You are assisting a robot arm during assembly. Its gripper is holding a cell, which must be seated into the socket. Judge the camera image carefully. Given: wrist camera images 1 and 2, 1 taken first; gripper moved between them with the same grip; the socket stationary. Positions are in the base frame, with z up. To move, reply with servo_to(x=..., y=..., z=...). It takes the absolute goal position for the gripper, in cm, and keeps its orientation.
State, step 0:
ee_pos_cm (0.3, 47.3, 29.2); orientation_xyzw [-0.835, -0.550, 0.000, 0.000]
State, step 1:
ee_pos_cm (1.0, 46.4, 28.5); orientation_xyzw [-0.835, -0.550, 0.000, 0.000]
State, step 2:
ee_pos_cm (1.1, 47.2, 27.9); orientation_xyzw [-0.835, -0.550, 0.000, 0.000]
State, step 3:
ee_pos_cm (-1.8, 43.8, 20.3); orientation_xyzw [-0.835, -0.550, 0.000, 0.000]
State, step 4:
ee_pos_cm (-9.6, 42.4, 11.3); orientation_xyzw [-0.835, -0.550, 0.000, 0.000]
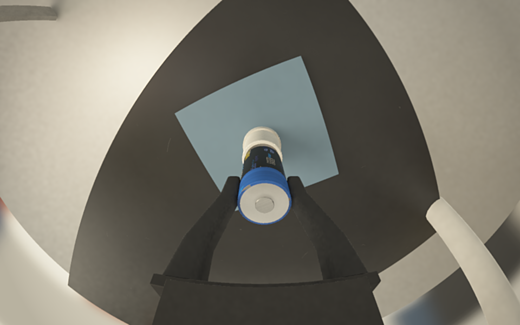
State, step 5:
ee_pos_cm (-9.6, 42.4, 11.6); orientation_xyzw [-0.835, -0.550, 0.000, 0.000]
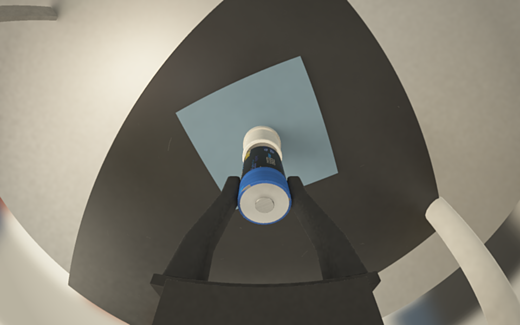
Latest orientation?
[-0.835, -0.550, 0.000, 0.000]
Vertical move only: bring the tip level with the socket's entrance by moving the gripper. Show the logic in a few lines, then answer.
Now at (-9.6, 42.4, 11.6)
Move by (0.0, 0.0, -2.4)
x: -9.6 + 0.0 = -9.6
y: 42.4 + 0.0 = 42.4
z: 11.6 - 2.4 = 9.2
Answer: servo_to(x=-9.6, y=42.4, z=9.2)
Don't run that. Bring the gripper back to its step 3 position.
servo_to(x=-1.8, y=43.8, z=20.3)
